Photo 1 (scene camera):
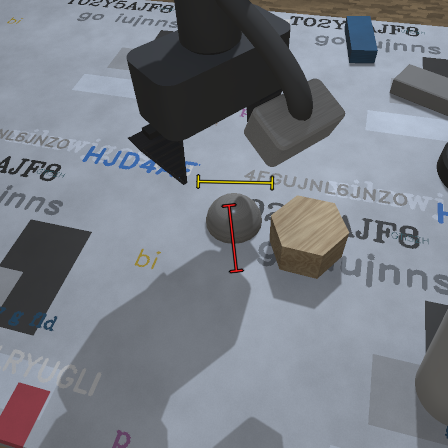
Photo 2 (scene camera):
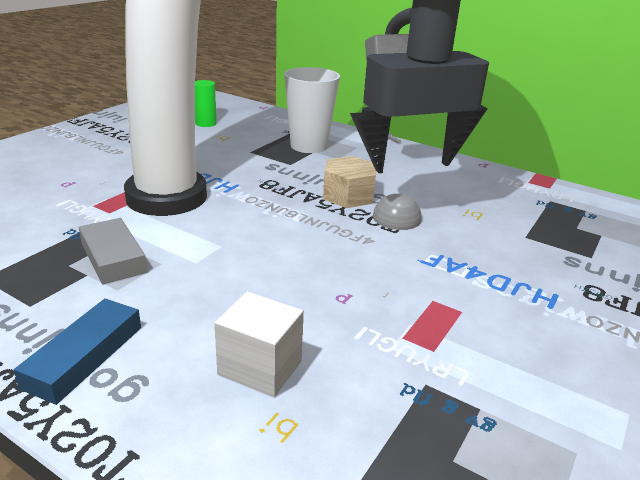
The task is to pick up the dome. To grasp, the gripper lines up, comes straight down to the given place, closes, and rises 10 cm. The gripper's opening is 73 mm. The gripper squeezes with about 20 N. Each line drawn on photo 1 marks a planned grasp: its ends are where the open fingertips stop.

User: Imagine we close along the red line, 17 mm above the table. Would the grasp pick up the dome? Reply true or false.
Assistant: false
